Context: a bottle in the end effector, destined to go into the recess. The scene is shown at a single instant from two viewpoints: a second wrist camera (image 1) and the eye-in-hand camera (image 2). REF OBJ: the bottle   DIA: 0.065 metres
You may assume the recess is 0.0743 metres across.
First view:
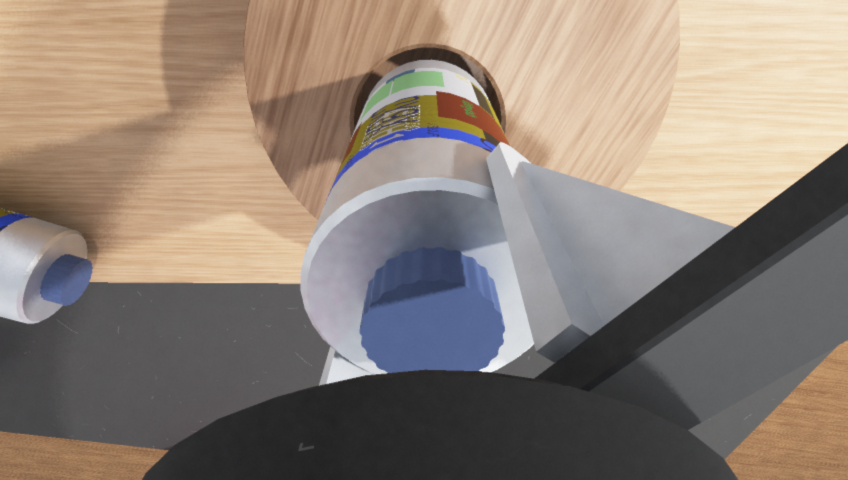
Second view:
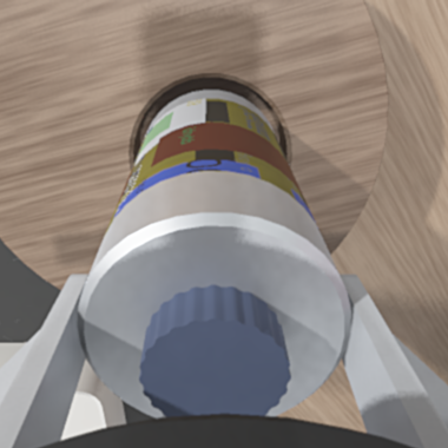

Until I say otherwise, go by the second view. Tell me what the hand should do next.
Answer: It's lined up and straight, so guide it straight in.
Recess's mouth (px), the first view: [427, 127]
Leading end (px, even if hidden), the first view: [427, 127]
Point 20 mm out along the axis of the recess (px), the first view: [427, 141]
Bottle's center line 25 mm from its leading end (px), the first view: [428, 145]
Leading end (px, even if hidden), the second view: [210, 161]
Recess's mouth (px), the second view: [210, 160]
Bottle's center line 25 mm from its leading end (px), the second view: [210, 179]
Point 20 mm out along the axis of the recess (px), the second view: [210, 175]
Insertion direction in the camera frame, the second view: [0.00, -0.54, 0.84]
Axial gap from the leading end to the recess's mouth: 0.2 mm
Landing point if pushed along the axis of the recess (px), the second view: [210, 160]
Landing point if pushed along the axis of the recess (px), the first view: [427, 127]
